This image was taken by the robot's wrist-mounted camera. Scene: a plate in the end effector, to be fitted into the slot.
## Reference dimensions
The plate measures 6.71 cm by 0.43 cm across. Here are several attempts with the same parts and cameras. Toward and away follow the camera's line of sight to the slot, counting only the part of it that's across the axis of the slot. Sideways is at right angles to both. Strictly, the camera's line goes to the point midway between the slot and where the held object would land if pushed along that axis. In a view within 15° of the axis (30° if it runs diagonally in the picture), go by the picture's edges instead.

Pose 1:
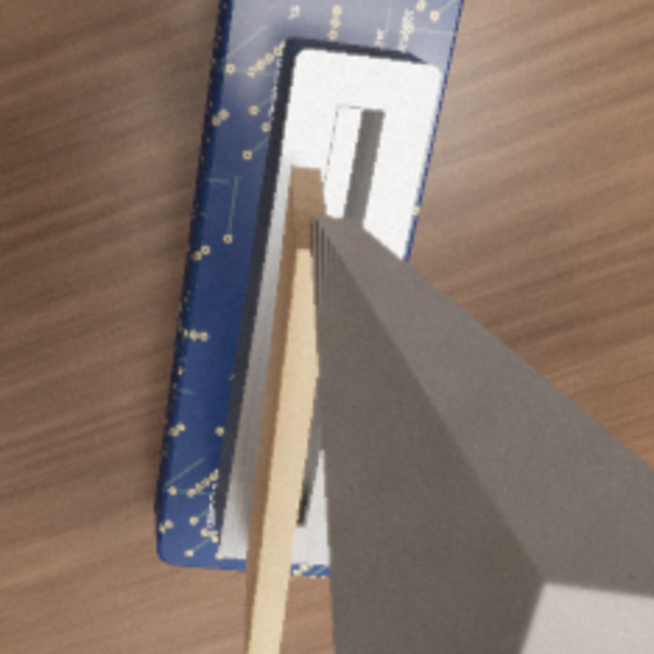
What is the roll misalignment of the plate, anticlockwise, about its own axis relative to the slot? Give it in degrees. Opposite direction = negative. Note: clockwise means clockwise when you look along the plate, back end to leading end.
+3

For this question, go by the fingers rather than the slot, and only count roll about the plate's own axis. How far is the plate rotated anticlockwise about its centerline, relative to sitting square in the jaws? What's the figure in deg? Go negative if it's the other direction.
+3

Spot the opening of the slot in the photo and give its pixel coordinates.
(320, 333)

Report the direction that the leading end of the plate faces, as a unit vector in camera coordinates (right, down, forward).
[0.05, -0.48, 0.88]

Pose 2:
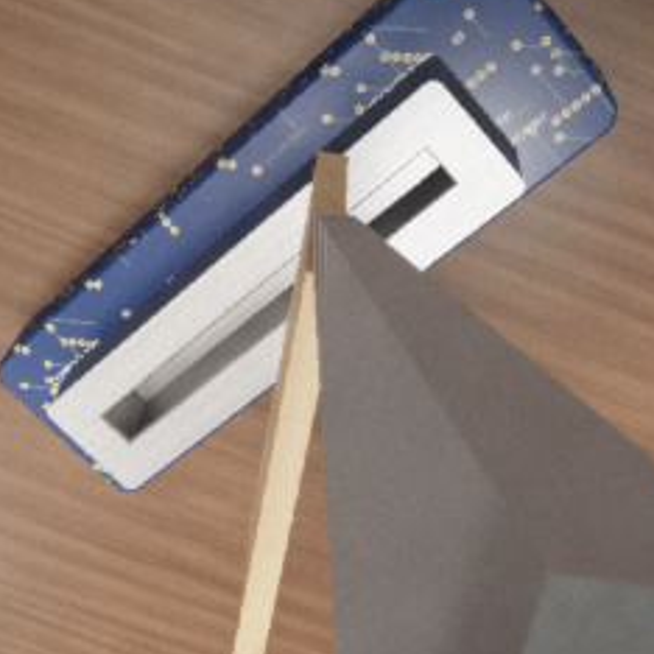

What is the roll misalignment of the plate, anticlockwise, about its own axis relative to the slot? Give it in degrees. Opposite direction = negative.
+38

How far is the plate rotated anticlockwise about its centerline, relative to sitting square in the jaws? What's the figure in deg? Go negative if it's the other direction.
0

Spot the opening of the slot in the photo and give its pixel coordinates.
(264, 309)

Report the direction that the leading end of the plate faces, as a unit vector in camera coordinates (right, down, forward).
[0.12, -0.58, 0.80]

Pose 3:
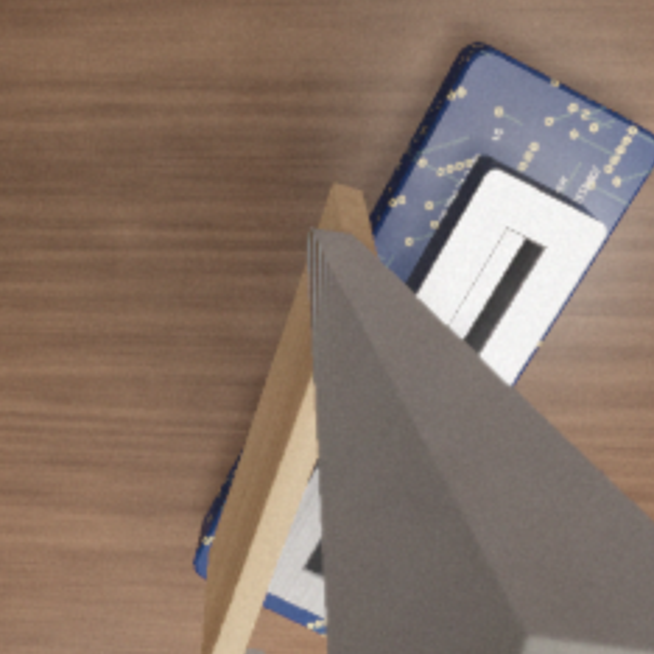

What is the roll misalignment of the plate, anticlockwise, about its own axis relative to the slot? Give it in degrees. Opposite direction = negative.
+10

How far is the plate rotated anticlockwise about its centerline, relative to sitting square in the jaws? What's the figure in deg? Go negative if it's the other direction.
-8

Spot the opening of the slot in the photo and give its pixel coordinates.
(416, 419)

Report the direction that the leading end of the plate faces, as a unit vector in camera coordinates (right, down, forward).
[0.05, -0.48, 0.88]
